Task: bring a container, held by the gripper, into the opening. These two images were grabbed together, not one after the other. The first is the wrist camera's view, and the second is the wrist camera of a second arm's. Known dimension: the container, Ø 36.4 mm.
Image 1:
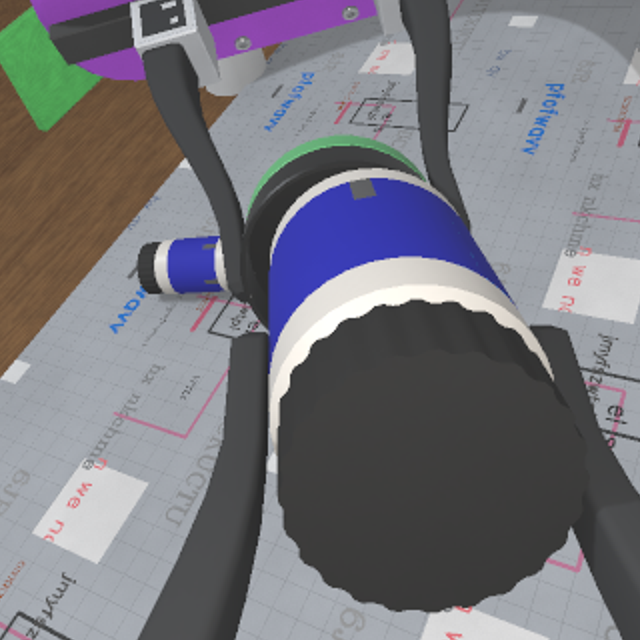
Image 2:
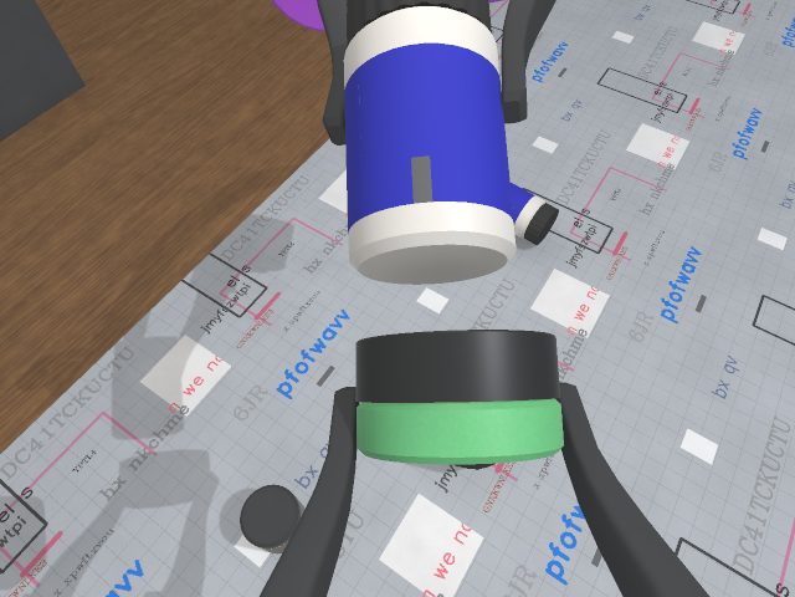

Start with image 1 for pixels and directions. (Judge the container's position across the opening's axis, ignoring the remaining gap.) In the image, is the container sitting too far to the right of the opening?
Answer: Yes

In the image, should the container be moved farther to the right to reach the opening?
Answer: No

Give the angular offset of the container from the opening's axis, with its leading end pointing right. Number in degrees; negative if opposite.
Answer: -1

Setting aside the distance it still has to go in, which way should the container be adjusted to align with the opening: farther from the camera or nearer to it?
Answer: Farther

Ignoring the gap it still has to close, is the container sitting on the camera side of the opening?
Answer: Yes

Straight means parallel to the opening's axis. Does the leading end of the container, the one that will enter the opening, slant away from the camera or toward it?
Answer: toward

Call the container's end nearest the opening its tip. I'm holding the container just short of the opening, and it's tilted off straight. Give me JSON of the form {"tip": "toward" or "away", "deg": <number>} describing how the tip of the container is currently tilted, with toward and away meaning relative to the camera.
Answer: {"tip": "toward", "deg": 2}

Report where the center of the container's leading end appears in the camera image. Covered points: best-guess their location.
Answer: (368, 259)

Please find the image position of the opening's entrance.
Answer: (348, 266)

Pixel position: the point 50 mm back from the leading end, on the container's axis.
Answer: (413, 415)

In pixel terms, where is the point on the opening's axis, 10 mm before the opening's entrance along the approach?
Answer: (351, 285)

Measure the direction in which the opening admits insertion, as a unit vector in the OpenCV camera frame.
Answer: [0.00, -0.28, 0.96]

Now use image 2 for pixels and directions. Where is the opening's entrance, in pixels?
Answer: (453, 340)

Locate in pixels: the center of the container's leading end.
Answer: (432, 267)

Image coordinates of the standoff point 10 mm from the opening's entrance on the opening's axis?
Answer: (452, 296)

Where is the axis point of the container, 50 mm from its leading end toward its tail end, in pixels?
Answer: (420, 64)

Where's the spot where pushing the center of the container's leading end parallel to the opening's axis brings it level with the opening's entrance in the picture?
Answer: (434, 338)

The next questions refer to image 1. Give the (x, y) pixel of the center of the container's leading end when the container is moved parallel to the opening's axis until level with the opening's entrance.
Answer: (362, 231)
